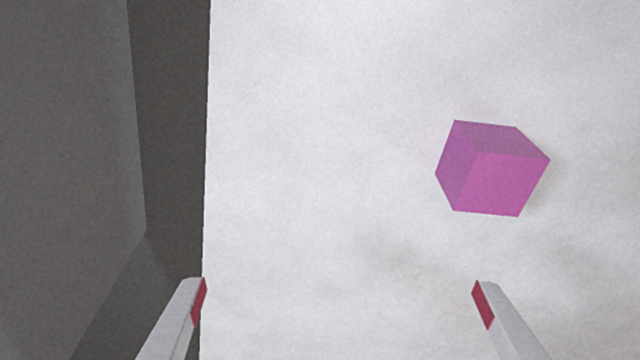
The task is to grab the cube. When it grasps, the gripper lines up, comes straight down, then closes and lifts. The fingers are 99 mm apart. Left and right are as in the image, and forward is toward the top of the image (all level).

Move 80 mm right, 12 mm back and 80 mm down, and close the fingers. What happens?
It's held firmly, and lifts cleanly.

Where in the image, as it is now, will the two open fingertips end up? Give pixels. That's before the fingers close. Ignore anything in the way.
(385, 184) and (555, 187)

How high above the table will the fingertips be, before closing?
11 mm

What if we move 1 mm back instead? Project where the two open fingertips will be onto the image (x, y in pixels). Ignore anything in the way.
(206, 285) and (472, 289)
